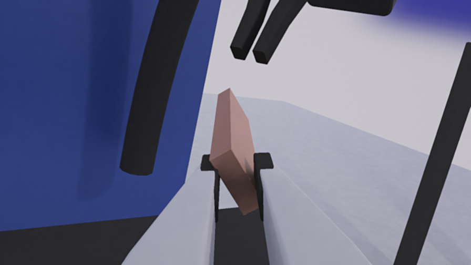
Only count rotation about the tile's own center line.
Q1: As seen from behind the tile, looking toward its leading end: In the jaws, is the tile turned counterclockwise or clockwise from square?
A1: counterclockwise
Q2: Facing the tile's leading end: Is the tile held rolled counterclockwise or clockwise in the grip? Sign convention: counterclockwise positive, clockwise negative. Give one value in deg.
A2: -28
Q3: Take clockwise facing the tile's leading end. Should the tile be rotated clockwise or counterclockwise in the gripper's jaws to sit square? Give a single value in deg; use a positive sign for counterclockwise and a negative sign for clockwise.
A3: 28
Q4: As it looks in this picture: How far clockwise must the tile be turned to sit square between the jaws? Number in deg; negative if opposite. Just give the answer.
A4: 28
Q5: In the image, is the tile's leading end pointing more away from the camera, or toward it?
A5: away
